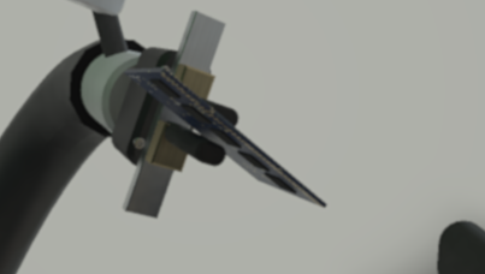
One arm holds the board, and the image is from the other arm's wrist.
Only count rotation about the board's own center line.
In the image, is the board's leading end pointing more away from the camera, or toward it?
toward
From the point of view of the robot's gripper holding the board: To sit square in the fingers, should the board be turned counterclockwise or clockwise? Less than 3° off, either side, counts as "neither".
clockwise
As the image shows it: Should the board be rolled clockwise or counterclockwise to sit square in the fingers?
counterclockwise
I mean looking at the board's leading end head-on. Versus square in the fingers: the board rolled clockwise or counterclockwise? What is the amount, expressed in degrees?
20° clockwise
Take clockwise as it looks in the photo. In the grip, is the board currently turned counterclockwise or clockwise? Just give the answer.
clockwise
